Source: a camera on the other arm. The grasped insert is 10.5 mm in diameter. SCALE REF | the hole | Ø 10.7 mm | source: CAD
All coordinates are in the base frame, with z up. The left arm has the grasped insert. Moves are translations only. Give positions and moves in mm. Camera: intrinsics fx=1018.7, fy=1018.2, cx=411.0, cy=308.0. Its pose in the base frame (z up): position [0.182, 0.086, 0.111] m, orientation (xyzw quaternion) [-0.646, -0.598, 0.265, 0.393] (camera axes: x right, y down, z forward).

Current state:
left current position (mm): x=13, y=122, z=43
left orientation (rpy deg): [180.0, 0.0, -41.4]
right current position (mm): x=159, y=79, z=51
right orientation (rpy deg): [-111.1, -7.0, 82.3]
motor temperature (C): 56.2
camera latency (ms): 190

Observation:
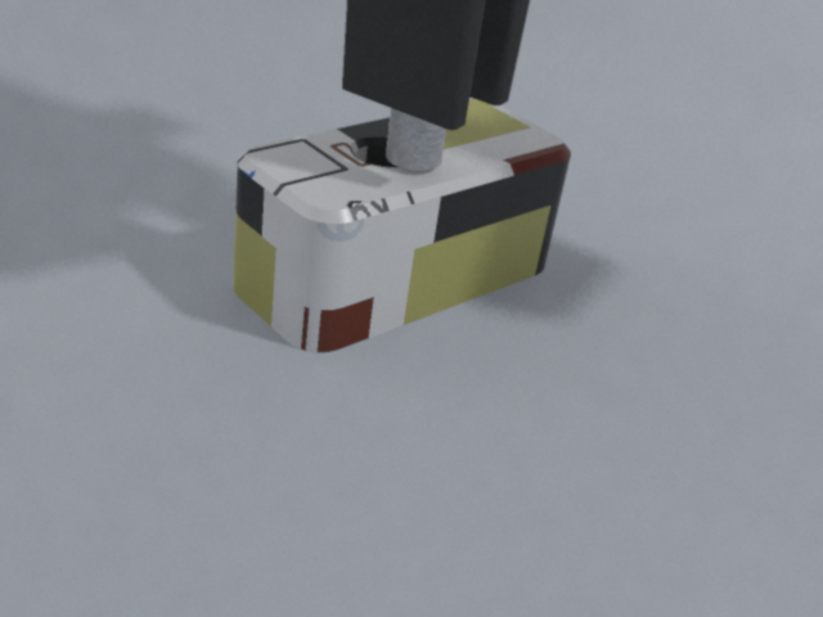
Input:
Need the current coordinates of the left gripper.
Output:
x=13, y=122, z=43
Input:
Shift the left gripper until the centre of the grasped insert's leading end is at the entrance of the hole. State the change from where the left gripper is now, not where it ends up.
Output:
x=-4, y=-5, z=-1
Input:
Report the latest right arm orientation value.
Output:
[-111.1, -7.0, 82.3]
